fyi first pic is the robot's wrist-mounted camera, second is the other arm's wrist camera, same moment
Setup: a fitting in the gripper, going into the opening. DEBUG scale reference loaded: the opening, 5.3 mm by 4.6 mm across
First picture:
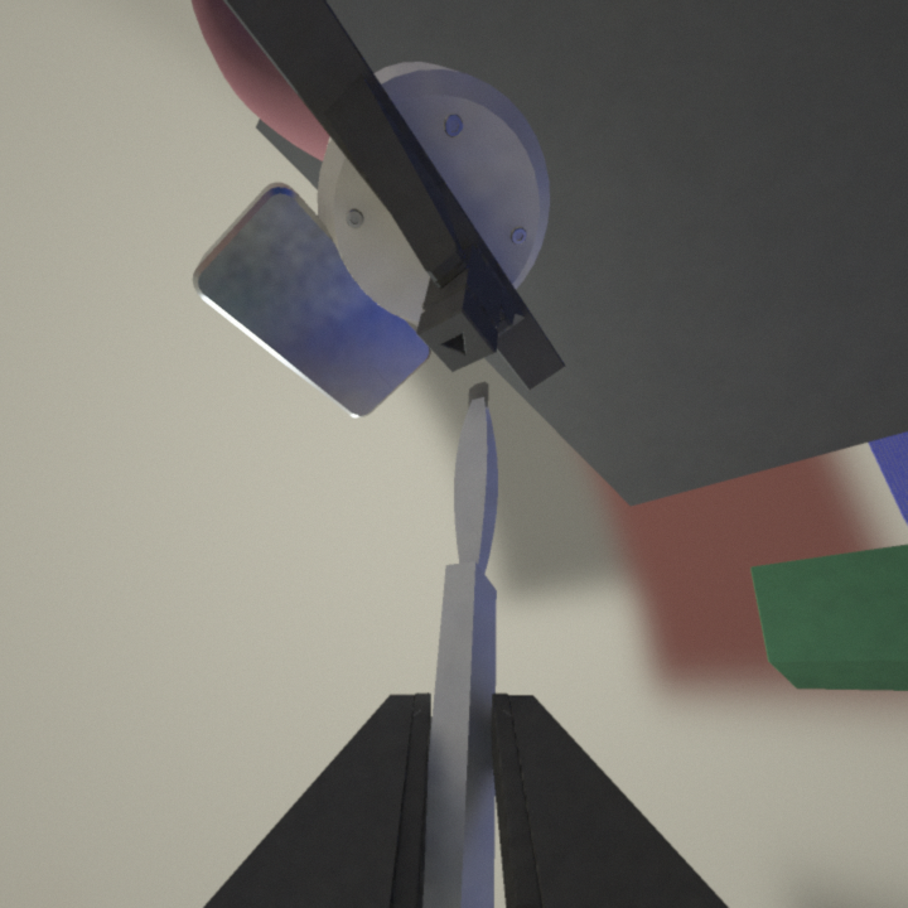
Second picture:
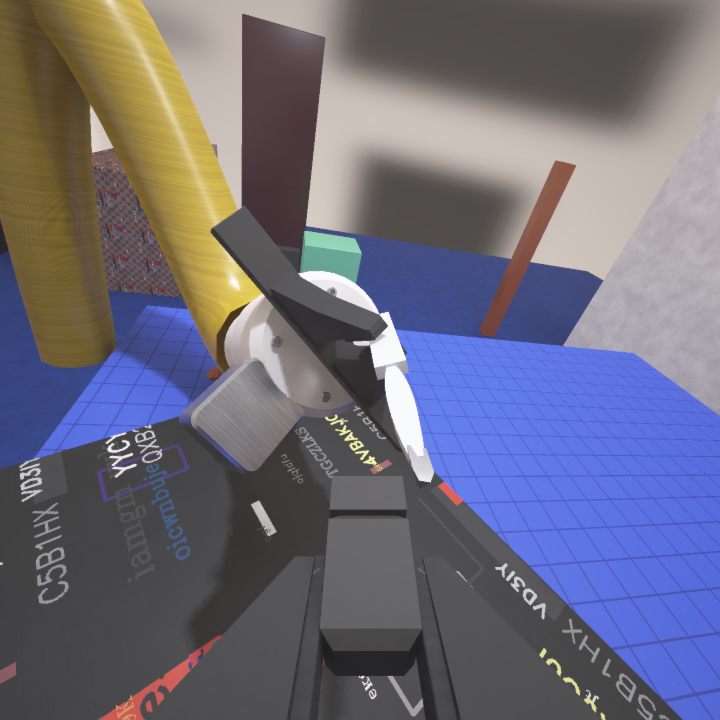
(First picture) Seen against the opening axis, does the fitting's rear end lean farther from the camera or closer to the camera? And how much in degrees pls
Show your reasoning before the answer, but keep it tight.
If it were straight, the fitting would be seen about 45° from end-on
It's seen about 40° from end-on
Its rear end leans 45 - 40 = 5° closer to the camera, so its tip points farther from the camera
=> Closer, 5°
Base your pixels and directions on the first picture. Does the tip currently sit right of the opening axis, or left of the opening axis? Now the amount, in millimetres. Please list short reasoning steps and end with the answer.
Tip at (481, 384), opening at (456, 344)
Gap along the axis ≈ 1.8 mm
Pushed straight in, it lands at (481, 378)
Its miss has a component of 29.5 px right
Scale that way ≈ 4.87 px/mm
Offset = 29.5 / 4.87 = 6.1 mm
=> Right, 6.1 mm
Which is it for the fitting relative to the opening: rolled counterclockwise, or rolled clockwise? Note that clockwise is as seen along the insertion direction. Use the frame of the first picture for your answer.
Clockwise
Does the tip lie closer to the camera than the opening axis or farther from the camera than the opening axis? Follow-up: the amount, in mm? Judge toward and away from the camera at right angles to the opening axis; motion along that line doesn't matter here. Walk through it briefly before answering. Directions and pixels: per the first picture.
The first picture: tip at (481, 384), opening at (456, 344)
The second picture: tip at (423, 483), opening at (367, 494)
Let g be the gap along the axis, d the offset away from the first picture's camera, and s the offset to the right in the first picture
s ≈ 6.1 mm
In the first picture it looks 7.3 mm out along the axis: 0.65 g + 0.76 d - 0.04 s = 7.3
In the second picture it looks 10.4 mm across the axis (right is positive): 0.78 d + 0.62 s = 10.4
Solving: g = 1.7 mm, d = 8.5 mm
=> Farther, 8.5 mm
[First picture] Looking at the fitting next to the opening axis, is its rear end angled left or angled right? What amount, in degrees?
Right, 2°
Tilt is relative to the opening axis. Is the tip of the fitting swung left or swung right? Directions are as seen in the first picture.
It's swung left.
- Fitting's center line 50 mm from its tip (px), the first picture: (470, 623)
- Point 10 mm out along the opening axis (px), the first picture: (450, 380)
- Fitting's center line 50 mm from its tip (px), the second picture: (388, 359)
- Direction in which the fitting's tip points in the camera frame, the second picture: [0.05, 0.46, -0.89]
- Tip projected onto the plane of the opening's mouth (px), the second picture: (425, 492)
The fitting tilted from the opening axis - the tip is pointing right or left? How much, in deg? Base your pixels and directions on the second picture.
Right, 4°
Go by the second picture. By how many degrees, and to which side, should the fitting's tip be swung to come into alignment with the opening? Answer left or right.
4 degrees, left
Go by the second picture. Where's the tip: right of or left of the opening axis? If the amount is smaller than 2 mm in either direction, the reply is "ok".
Right
